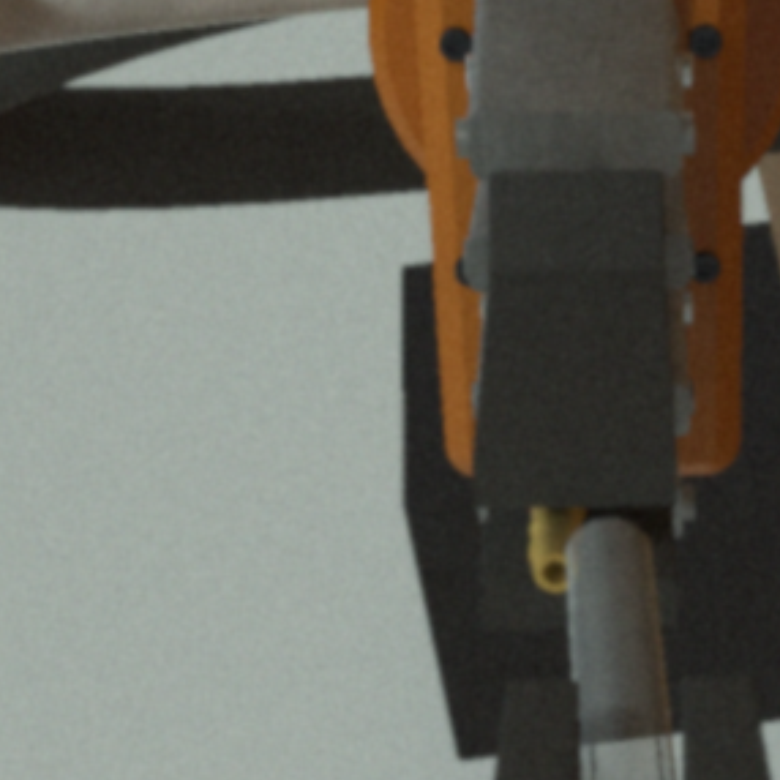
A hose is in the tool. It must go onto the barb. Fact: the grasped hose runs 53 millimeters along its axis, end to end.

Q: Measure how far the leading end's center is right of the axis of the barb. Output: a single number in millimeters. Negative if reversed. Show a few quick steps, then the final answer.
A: Leading end at [608, 552], barb at [555, 573]
Gap along the axis ≈ 6.0 mm
Pushed straight on, it lands at [608, 522]
Its miss has a component of 51.9 px right
Scale that way ≈ 9.98 px/mm
Offset = 51.9 / 9.98 = 5.2 mm
Final answer: 5.2

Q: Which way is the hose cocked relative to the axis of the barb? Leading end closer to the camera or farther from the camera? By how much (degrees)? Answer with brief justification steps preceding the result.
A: If it were straight, the hose would be seen about 30° from end-on
It's seen about 33° from end-on
Its back end leans 33 - 30 = 3° farther from the camera, so its leading end points closer to the camera
Final answer: closer, 3 deg

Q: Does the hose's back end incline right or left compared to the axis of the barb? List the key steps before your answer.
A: Leading end at [608, 552]
30 mm back along its center line: [624, 742]
If it were straight, that would be at [609, 725]
The difference has a component of 15.8 px right
At about 11.59 px/mm, that's 15.8 / 11.59 = 1.4 mm
Its back end leans asin(1.4 / 30) = 3° that way, so its leading end points left
Final answer: right

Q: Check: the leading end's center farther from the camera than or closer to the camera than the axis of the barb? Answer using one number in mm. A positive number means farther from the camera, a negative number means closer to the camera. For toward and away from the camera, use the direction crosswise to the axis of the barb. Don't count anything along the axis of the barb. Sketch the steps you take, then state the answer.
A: Leading end at [608, 552], barb at [555, 573]
Gap along the axis ≈ 6.0 mm
Pushed straight on, it lands at [608, 522]
Its miss has a component of 51.5 px closer to the camera
Scale that way ≈ 8.69 px/mm
Offset = 51.5 / 8.69 = 5.9 mm
Final answer: -5.9
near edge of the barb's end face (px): [555, 554]
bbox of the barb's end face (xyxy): [534, 554, 577, 591]
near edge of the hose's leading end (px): [609, 516]
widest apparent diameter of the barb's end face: 43 px
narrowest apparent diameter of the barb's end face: 37 px
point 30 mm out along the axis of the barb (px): [549, 741]
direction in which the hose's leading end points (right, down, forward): [-0.07, -0.61, 0.79]
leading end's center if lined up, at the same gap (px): [554, 603]
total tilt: 4 deg
